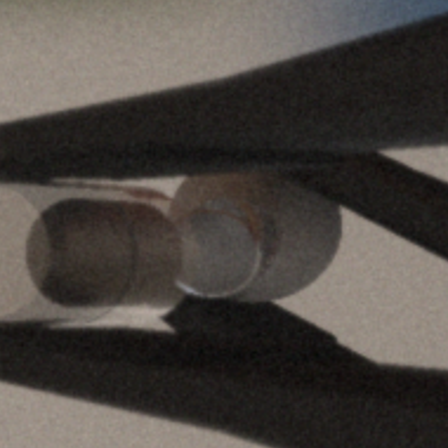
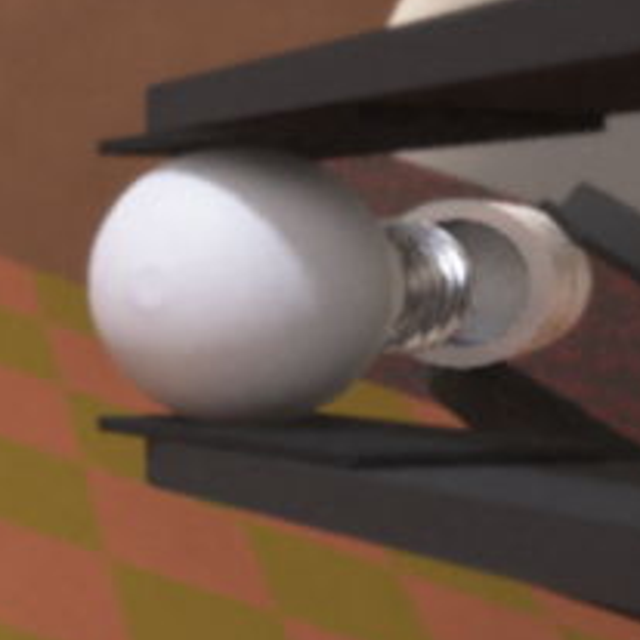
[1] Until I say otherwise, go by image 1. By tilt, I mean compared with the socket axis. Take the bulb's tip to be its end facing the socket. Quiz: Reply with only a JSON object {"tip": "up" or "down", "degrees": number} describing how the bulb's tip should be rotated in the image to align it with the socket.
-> {"tip": "up", "degrees": 9}
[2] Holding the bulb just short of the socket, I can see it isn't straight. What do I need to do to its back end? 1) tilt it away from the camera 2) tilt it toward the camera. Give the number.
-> 2
